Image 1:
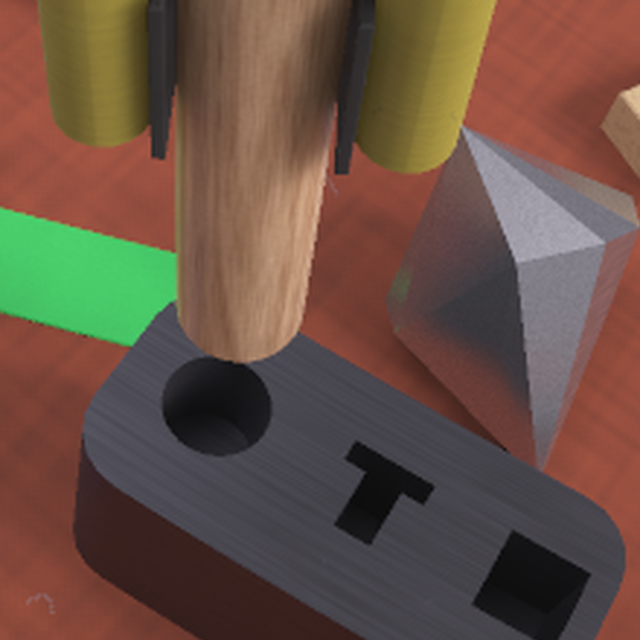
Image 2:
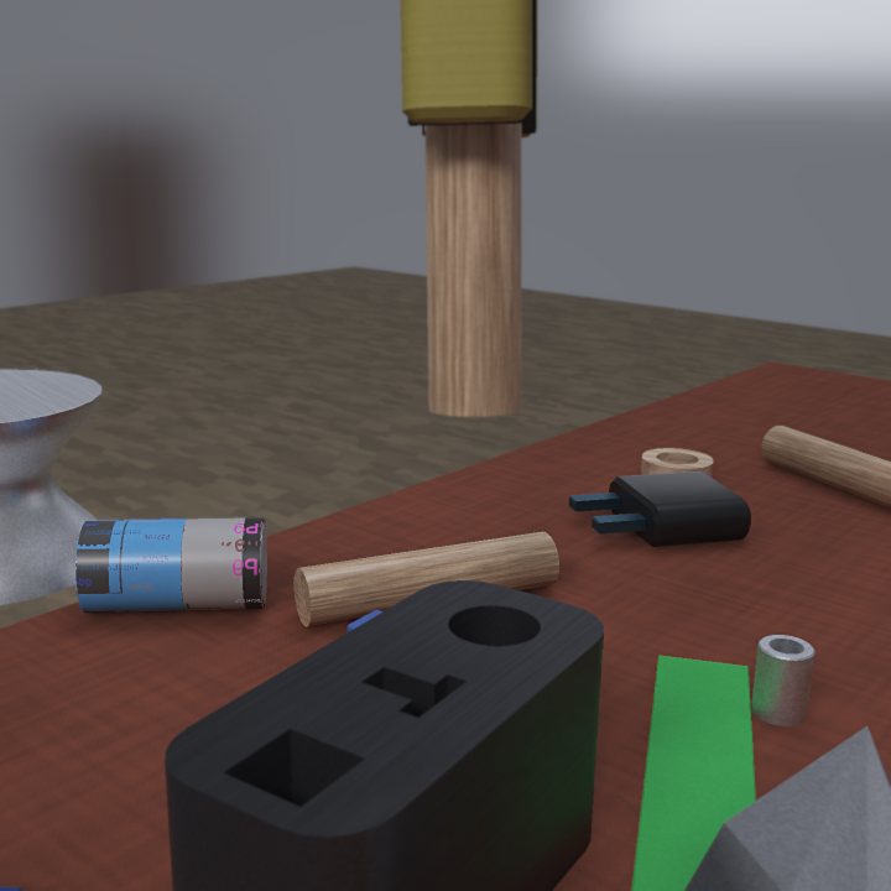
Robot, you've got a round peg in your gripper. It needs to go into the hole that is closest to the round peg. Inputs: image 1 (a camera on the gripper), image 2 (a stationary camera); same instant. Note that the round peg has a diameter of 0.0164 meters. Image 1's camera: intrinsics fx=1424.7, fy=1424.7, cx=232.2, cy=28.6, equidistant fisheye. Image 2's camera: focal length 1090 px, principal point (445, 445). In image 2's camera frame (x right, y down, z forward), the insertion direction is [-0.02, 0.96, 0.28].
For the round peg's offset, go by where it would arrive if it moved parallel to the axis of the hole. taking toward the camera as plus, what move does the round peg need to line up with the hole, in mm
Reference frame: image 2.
+2 mm
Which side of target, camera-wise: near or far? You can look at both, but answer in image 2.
Far.
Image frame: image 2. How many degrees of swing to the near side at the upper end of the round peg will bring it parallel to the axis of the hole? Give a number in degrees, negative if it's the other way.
6
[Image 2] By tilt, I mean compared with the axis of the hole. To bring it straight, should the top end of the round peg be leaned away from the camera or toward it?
Lean it 6 degrees toward the camera.
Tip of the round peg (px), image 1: (240, 304)
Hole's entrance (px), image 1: (216, 405)
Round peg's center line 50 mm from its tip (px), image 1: (257, 75)
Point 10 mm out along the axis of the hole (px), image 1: (225, 377)
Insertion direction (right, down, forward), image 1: [-0.13, 0.64, 0.76]
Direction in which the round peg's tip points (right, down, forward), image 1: [-0.03, 0.62, 0.79]
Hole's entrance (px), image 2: (494, 625)
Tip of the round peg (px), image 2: (475, 409)
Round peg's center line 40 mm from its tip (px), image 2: (473, 178)
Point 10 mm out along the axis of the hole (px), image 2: (496, 575)
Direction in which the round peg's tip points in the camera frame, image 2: [0.01, 0.98, 0.18]
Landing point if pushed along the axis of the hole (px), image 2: (469, 619)
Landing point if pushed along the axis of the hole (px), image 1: (204, 431)
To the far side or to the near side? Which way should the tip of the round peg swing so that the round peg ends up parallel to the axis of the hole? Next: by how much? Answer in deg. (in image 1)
Near side, 3°
